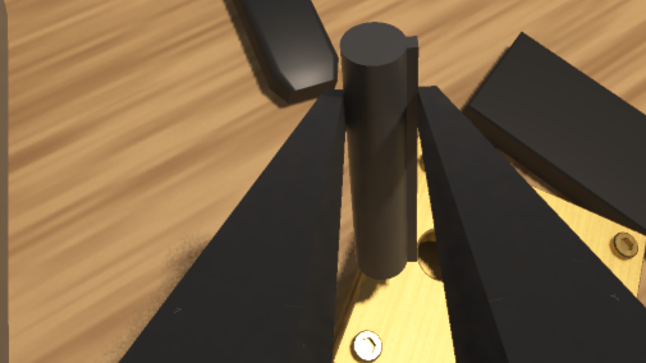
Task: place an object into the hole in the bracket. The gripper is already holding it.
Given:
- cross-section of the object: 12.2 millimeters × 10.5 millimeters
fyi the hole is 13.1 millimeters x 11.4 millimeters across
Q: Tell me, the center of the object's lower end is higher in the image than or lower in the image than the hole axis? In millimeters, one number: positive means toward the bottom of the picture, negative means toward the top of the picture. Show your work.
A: Bottom at x=381, y=257, hole at x=443, y=254
Gap along the axis ≈ 11.2 mm
Pushed straight in, it lands at x=370, y=274
Its miss has a component of 24.5 px toward the bottom of the picture
Scale that way ≈ 4.57 px/mm
Offset = 24.5 / 4.57 = 5.4 mm
=> 5.4
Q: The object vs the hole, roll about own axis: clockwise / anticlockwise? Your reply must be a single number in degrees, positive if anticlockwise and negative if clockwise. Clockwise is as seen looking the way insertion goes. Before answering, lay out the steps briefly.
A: Across its bottom, its midline runs from x=351, y=258 to x=412, y=256
Matched to the hole, that would run from x=353, y=249 to x=410, y=265
So it's rolled about 20° anticlockwise
=> 20
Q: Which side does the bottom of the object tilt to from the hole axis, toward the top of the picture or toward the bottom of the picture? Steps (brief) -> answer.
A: Bottom at x=381, y=257
50 mm back along its center line: x=374, y=75
If it were straight, that would be at x=455, y=150
The difference has a component of 77.7 px toward the top of the picture
At about 5.66 px/mm, that's 77.7 / 5.66 = 13.7 mm
Its top leans asin(13.7 / 50) = 16° that way, so its bottom points toward the bottom of the picture
=> Down
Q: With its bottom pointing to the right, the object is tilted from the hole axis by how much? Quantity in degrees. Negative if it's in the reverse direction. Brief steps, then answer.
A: Bottom at x=381, y=257
50 mm back along its center line: x=374, y=75
If it were straight, that would be at x=455, y=150
The difference has a component of 72.4 px to the left
At about 6.24 px/mm, that's 72.4 / 6.24 = 11.6 mm
Its top leans asin(11.6 / 50) = 13° that way, so its bottom points to the right
=> 13
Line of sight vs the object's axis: 34°
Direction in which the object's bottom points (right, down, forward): [0.04, 0.77, 0.64]
